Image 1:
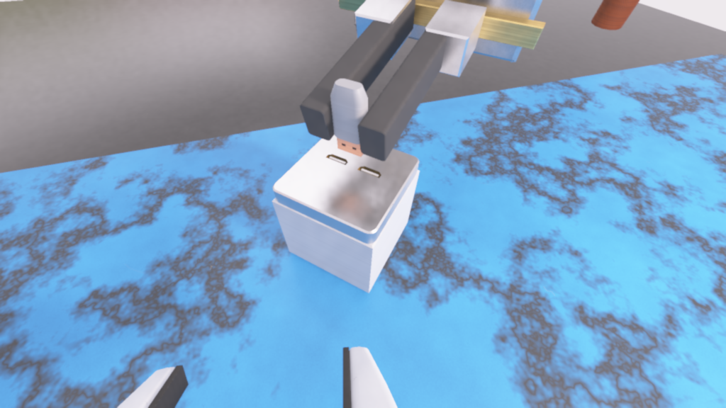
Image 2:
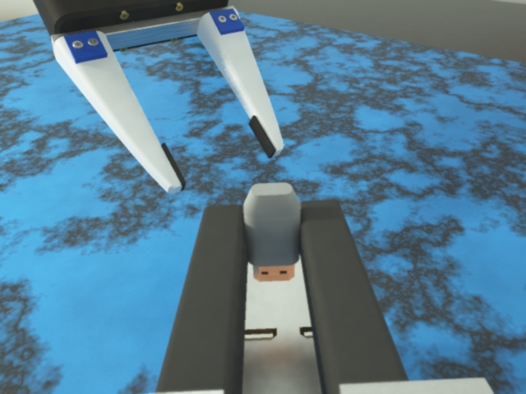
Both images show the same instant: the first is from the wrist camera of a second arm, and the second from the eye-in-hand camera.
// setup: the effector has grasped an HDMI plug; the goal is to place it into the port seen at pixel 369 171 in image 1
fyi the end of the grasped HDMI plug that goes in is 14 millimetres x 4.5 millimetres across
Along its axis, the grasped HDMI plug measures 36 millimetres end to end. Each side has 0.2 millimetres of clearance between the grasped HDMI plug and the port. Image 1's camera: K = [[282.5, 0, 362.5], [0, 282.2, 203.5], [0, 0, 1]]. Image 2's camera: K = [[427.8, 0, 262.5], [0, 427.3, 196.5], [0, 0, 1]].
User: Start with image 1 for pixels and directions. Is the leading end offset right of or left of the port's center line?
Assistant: left

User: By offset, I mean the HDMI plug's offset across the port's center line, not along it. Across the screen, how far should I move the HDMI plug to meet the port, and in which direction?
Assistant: 10 mm to the right

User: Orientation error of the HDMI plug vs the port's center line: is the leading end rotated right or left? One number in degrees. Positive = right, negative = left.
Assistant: 1

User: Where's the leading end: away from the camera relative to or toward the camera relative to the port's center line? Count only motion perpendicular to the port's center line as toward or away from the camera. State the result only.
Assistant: toward

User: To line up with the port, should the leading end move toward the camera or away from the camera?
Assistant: away
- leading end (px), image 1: (351, 150)
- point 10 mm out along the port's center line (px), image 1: (370, 158)
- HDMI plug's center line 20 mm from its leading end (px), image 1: (349, 117)
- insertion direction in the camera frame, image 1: [-0.02, 0.64, 0.76]
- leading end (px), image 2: (274, 276)
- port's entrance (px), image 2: (256, 334)
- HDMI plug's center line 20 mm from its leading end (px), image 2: (272, 231)
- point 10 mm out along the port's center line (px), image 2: (254, 316)
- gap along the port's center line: 19 mm
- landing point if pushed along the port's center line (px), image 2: (275, 312)
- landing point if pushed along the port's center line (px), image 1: (351, 176)
